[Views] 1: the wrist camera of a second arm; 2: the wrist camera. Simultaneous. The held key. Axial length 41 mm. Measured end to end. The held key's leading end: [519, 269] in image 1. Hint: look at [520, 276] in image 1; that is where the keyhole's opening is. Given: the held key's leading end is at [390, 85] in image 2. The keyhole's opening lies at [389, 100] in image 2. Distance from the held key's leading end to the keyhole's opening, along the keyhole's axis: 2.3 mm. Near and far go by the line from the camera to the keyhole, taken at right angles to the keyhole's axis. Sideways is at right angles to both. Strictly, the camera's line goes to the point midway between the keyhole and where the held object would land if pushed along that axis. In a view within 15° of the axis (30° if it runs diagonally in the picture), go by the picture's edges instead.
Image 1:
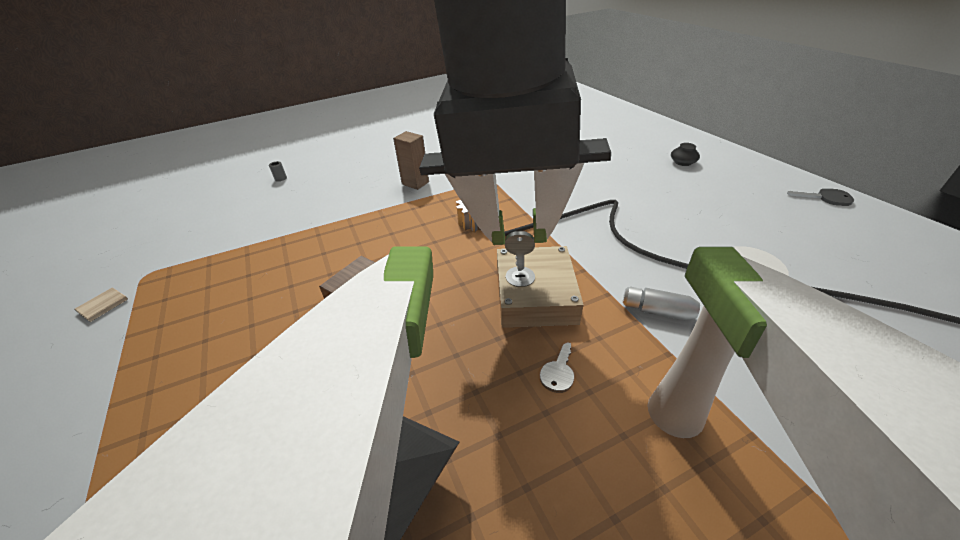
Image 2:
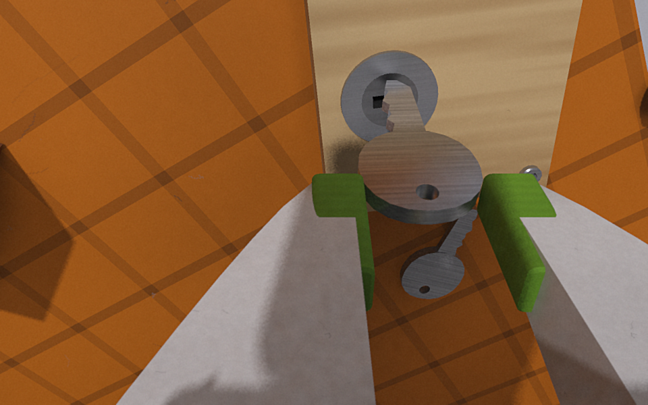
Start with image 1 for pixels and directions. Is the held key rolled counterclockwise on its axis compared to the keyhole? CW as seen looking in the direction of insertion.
No
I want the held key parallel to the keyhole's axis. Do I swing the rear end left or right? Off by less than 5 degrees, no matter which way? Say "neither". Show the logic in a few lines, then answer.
Leading end at [519, 269]
30 mm back along its center line: [519, 243]
If it were straight, that would be at [520, 239]
The difference has a component of 0.7 px left
At about 1.37 px/mm, that's 0.7 / 1.37 = 0.5 mm
Its rear end leans asin(0.5 / 30) = 1° that way, so its leading end points right
Answer: neither
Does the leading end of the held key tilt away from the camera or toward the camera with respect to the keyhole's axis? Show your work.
If it were straight, the held key would be seen about 49° from end-on
It's seen about 39° from end-on
Its rear end leans 49 - 39 = 10° toward the camera, so its leading end points away from the camera
Answer: Away
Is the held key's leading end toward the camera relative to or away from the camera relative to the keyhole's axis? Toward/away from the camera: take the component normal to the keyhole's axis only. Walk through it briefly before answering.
Image 1: leading end at [519, 269], keyhole at [520, 276]
Image 2: leading end at [390, 85], keyhole at [389, 100]
Let g be the gap along the axis, d the offset away from image 1's camera, and s the offset to the right in image 1
s ≈ -0.7 mm
In image 1 it looks 4.9 mm out along the axis: 0.74 g + 0.67 d = 4.9
In image 2 it looks -3.0 mm out along the axis: 0.46 g - 0.78 d + 0.42 s = -3.0
Solving: g = 2.3 mm, d = 4.8 mm
Answer: Away
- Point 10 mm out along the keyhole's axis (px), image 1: [520, 266]
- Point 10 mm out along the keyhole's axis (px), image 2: [398, 119]
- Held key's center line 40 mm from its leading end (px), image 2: [429, 212]
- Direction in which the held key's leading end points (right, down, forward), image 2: [-0.07, -0.70, 0.71]
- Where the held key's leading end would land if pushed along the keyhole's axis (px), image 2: [388, 81]
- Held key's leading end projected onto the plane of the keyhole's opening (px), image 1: [519, 271]
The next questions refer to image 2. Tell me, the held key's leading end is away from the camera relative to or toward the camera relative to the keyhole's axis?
Toward
